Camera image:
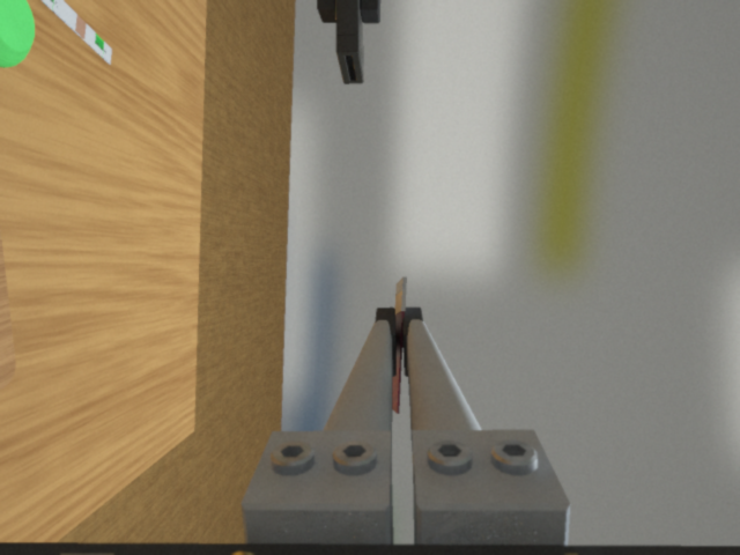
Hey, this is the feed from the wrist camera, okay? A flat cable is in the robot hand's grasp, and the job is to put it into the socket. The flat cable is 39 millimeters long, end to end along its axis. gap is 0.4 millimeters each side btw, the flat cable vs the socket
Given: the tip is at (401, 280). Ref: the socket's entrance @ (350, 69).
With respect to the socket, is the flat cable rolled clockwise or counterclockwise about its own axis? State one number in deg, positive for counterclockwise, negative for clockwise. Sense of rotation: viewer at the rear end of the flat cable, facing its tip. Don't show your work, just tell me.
-7

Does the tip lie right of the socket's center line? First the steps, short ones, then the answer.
Tip at (401, 280), socket at (350, 69)
Gap along the axis ≈ 66.8 mm
Pushed straight in, it lands at (396, 70)
Its miss has a component of 45.8 px right
Scale that way ≈ 3.17 px/mm
Offset = 45.8 / 3.17 = 14.4 mm
Answer: yes

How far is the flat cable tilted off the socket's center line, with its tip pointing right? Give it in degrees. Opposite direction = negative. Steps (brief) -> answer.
Tip at (401, 280)
30 mm back along its center line: (396, 379)
If it were straight, that would be at (403, 379)
The difference has a component of 7.5 px left
At about 3.33 px/mm, that's 7.5 / 3.33 = 2.3 mm
Its rear end leans asin(2.3 / 30) = 4° that way, so its tip points right
Answer: 4

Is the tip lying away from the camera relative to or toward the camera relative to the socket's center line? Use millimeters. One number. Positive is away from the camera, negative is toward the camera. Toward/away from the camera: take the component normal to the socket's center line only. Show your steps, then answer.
Tip at (401, 280), socket at (350, 69)
Gap along the axis ≈ 66.8 mm
Pushed straight in, it lands at (396, 70)
Its miss has a component of 2.7 px away from the camera
Scale that way ≈ 1.49 px/mm
Offset = 2.7 / 1.49 = 1.8 mm
Answer: 1.8

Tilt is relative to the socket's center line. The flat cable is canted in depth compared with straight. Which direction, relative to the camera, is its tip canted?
Away from the camera

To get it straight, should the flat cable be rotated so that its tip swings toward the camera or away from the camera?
Toward the camera

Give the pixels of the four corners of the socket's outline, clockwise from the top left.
(345, 56), (351, 55), (356, 80), (350, 81)

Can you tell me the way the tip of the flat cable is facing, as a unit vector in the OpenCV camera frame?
[0.06, -0.99, 0.15]
